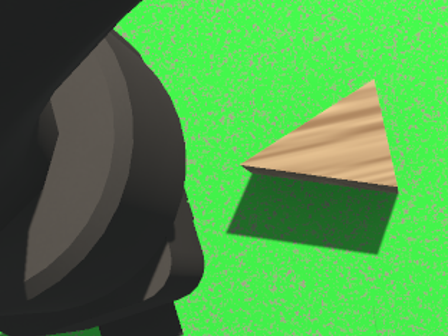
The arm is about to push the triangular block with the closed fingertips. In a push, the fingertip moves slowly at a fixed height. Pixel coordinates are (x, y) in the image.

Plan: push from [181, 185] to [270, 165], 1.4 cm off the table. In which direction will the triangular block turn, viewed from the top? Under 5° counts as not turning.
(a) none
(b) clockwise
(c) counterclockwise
a
